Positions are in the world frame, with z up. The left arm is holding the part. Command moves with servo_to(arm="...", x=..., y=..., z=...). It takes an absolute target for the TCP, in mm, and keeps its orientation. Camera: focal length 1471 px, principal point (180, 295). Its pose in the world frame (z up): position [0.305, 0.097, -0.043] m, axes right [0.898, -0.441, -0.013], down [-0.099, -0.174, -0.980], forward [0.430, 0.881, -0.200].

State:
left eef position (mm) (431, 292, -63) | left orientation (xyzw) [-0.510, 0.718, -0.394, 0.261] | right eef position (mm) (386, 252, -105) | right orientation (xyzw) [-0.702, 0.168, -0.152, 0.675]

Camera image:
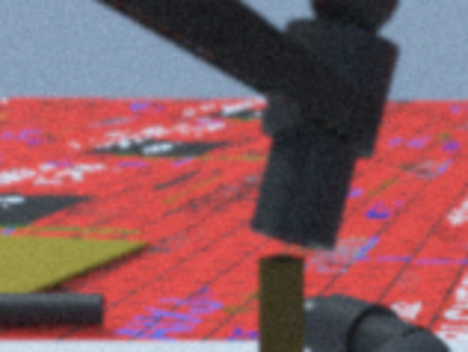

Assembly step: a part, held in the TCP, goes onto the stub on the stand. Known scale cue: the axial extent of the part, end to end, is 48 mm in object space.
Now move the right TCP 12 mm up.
servo_to(arm="right", x=386, y=252, z=-93)
